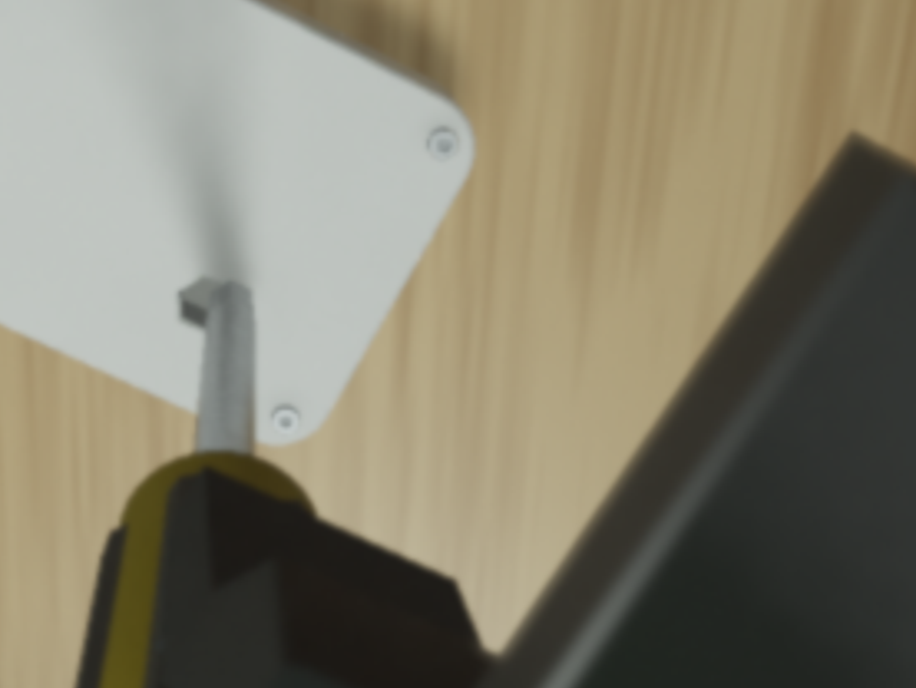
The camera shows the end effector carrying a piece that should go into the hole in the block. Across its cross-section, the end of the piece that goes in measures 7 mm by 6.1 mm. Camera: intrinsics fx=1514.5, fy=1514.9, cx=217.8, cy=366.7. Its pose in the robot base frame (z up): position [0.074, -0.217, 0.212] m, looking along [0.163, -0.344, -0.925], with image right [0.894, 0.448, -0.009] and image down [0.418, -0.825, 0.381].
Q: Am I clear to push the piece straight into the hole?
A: Not yet. Move the piece 3.9 mm to the left and 0.9 mm away from the viewer. Then slide it straight in.
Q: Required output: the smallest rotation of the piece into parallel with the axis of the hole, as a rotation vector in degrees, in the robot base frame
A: [0, 1, 0]
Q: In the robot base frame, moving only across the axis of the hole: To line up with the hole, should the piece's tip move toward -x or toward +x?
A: -x
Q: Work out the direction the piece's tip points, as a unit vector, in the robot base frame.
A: [0.02, 0.00, -1.00]
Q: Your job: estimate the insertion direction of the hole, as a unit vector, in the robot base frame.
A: [0.00, 0.00, -1.00]
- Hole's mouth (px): (204, 304)
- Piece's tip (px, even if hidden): (232, 302)
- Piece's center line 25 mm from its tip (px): (228, 368)
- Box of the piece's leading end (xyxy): [212, 283, 251, 321]
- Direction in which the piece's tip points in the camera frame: [0.03, -0.37, 0.93]
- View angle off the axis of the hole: 20°
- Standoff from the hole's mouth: 1.5 mm
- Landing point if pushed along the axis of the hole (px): (232, 298)
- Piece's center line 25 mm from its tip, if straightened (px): (232, 370)
